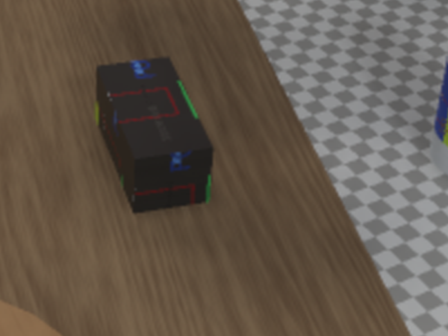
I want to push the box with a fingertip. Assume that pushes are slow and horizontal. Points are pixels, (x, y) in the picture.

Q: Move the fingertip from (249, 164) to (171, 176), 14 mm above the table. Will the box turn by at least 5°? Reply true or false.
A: true
